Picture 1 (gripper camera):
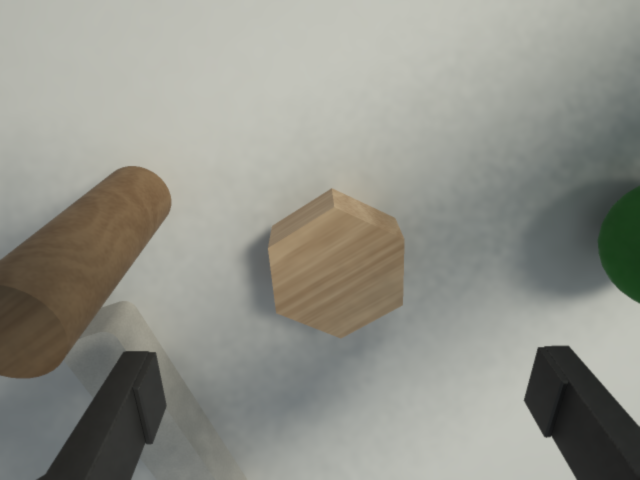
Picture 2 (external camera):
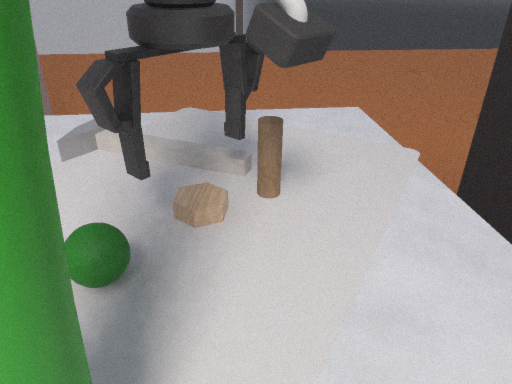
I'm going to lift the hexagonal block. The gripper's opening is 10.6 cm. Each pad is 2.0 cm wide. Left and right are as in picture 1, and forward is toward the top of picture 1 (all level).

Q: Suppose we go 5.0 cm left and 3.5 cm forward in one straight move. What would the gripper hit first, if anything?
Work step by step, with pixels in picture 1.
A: Path of the gripper's tip: (347, 376) to (153, 272)
Height above the table: 6.0 cm to 6.0 cm
After 1.6 cm, a finger hits the wooden cylinder at (19, 378).
Answer: The wooden cylinder
